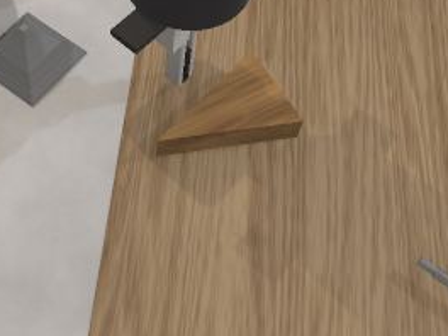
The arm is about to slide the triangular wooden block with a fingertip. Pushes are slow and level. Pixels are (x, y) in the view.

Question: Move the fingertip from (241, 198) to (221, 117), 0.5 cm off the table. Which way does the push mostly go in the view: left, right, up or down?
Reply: up

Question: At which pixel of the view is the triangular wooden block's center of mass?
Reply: (236, 111)

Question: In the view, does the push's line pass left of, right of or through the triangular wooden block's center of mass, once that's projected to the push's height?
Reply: Left of it

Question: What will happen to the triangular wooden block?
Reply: It slides, and turns clockwise by about 25° (seen from above).
